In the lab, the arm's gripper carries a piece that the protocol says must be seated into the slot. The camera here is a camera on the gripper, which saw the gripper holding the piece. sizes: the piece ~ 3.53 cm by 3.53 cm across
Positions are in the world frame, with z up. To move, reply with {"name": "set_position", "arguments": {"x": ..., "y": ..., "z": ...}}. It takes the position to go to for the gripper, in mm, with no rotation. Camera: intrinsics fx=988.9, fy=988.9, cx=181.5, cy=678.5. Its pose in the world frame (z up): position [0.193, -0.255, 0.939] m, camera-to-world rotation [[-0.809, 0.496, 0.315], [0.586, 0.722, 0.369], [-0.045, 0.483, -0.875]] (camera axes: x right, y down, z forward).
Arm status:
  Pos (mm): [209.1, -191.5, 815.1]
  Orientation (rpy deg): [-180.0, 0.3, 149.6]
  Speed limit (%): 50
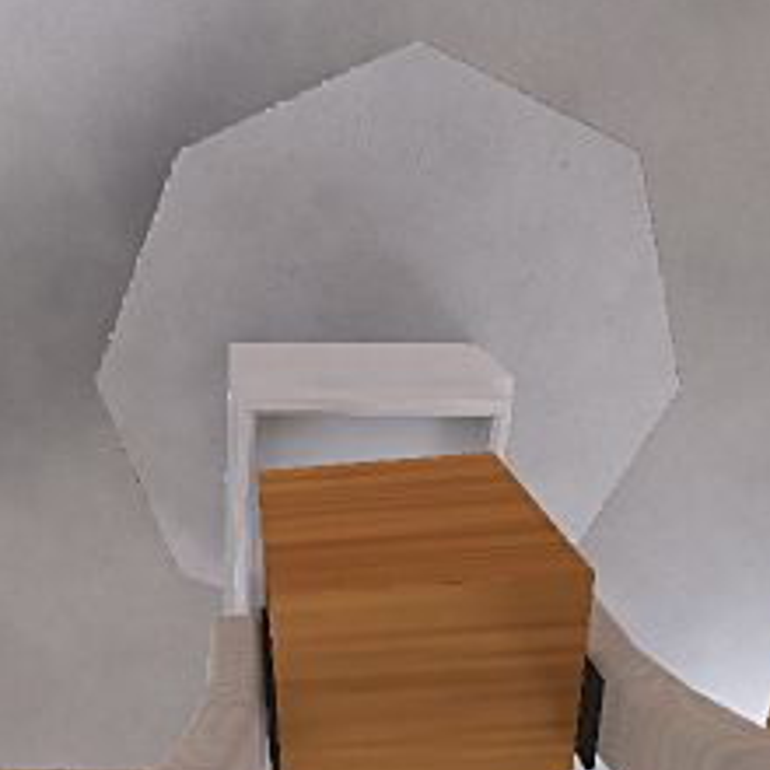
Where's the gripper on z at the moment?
815.1 mm
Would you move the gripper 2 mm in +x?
{"name": "set_position", "arguments": {"x": 211.1, "y": -191.5, "z": 815.1}}
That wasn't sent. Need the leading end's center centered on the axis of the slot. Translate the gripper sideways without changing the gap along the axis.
{"name": "set_position", "arguments": {"x": 208.7, "y": -191.3, "z": 815.1}}
